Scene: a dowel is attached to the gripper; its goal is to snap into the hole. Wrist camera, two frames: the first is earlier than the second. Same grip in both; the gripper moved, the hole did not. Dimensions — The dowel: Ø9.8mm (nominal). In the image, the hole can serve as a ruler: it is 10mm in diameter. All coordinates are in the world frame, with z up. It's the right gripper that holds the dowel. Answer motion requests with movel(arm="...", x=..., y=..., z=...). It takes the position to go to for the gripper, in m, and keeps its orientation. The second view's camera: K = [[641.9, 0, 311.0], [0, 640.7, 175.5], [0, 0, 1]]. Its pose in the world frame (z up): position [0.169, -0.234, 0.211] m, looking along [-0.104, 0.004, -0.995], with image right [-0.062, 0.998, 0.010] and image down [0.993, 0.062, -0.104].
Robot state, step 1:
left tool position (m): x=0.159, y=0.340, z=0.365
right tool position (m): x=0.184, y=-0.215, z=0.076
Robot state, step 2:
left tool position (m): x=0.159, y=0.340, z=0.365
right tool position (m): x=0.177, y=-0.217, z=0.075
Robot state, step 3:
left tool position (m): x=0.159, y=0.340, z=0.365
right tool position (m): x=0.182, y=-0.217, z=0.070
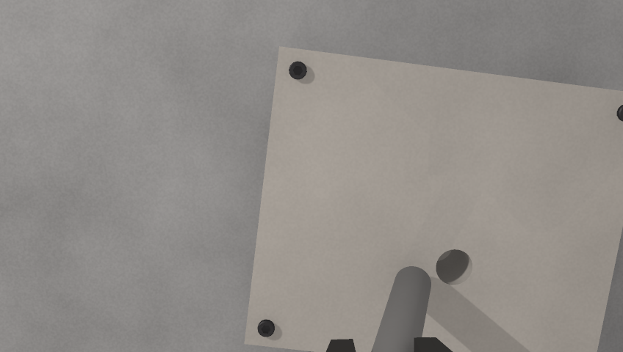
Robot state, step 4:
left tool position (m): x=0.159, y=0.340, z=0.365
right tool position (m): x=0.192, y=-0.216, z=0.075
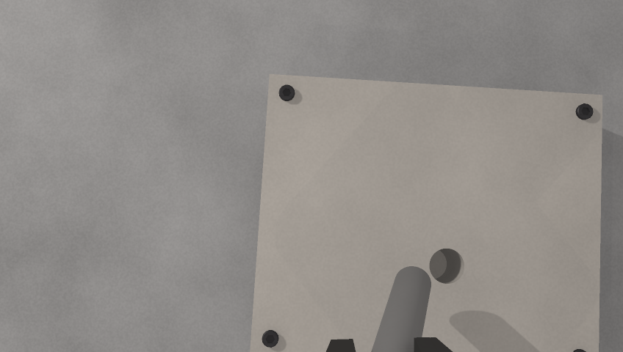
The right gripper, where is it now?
x=0.192, y=-0.216, z=0.075

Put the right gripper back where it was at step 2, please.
movel(arm="right", x=0.177, y=-0.217, z=0.075)
